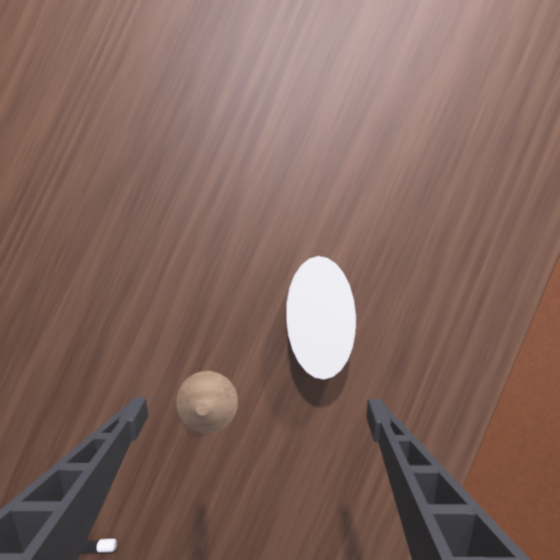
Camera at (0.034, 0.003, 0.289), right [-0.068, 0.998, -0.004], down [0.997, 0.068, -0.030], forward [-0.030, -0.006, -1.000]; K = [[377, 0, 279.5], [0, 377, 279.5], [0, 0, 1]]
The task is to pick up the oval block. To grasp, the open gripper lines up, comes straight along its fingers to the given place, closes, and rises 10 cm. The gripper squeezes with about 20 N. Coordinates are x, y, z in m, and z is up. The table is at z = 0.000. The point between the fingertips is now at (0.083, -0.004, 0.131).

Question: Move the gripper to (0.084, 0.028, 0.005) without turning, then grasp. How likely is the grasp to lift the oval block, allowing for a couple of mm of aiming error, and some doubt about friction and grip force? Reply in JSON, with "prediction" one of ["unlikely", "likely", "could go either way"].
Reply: {"prediction": "could go either way"}

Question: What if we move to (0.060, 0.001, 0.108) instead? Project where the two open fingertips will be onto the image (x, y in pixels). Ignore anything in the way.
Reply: (179, 345) and (369, 346)

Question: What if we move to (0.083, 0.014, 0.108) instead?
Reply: (202, 394) and (393, 395)
